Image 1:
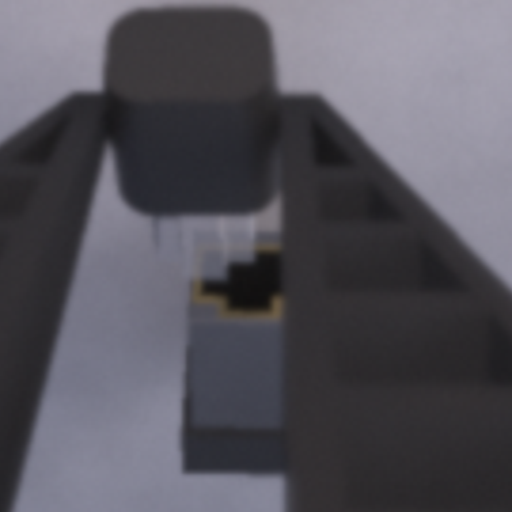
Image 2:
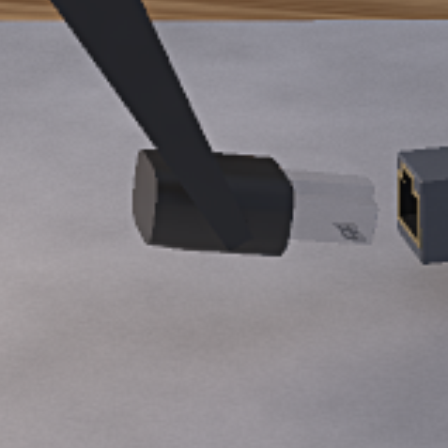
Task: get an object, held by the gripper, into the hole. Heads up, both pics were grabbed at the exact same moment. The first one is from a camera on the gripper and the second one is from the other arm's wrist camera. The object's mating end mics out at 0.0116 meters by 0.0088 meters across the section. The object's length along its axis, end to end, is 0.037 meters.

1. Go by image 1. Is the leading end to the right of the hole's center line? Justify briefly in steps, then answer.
Leading end at [206, 237], hole at [250, 273]
Gap along the axis ≈ 8.7 mm
Pushed straight in, it lands at [208, 285]
Its miss has a component of 42.4 px to the left
Scale that way ≈ 8.02 px/mm
Offset = 42.4 / 8.02 = 5.3 mm
Answer: No
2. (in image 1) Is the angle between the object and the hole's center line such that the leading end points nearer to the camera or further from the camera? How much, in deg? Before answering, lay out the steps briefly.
If it were straight, the object would be seen about 41° from end-on
It's seen about 30° from end-on
Its rear end leans 41 - 30 = 11° nearer to the camera, so its leading end points further from the camera
Answer: 11 degrees further
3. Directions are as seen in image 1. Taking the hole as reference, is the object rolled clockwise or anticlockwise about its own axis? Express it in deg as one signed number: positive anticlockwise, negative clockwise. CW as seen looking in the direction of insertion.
+1
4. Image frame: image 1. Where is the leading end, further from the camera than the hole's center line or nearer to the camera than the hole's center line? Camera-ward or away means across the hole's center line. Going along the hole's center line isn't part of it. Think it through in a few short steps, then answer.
Image 1: leading end at [206, 237], hole at [250, 273]
Image 2: leading end at [366, 213], hole at [408, 208]
Let g be the gap along the axis, d the offset away from image 1's camera, and s the offset to the right in image 1
s ≈ -5.3 mm
In image 1 it looks 4.2 mm out along the axis: 0.64 g + 0.77 d + 0.02 s = 4.2
In image 2 it looks 7.1 mm out along the axis: 0.97 g + 0.08 d + 0.24 s = 7.1
Solving: g = 8.8 mm, d = -1.7 mm
Answer: Nearer
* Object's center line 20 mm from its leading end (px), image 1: [197, 145]
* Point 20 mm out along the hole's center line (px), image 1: [249, 159]
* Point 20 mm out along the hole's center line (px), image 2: [293, 221]
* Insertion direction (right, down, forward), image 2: [0.96, -0.16, 0.21]
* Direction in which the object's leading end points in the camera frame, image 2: [0.94, 0.00, 0.34]
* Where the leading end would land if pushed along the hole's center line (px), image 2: [417, 207]
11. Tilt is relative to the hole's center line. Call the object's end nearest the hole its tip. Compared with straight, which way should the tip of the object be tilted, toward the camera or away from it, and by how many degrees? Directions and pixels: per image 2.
Toward the camera, 5°
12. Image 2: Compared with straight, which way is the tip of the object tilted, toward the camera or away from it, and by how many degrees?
Away from the camera, 5°
